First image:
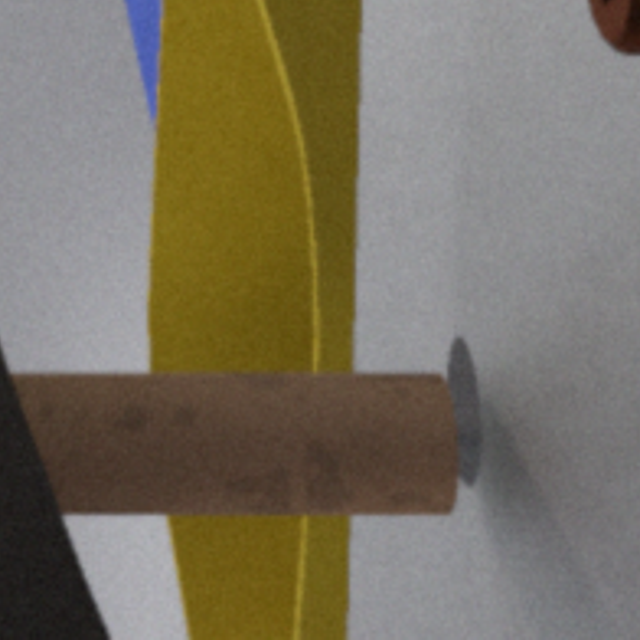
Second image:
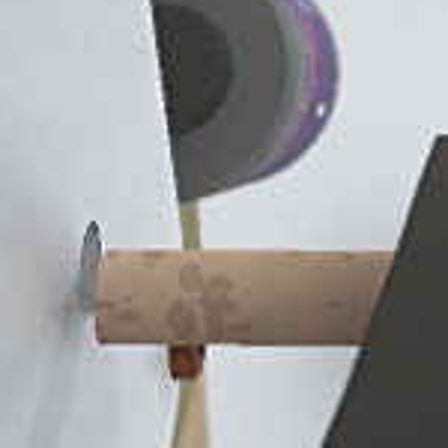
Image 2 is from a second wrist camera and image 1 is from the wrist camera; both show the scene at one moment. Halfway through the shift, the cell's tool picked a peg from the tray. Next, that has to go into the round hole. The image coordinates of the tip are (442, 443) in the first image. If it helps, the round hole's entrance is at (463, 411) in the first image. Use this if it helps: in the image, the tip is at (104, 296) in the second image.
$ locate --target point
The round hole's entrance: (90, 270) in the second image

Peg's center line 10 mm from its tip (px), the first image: (187, 443)
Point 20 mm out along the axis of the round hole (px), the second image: (426, 271)

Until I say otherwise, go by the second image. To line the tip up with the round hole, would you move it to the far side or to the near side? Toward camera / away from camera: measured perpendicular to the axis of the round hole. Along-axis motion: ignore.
Far side
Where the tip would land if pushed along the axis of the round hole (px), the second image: (81, 296)

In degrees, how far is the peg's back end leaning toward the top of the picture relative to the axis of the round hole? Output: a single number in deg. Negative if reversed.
0
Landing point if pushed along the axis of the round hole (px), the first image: (476, 443)
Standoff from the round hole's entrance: 1.3 mm
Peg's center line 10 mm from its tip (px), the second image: (275, 297)
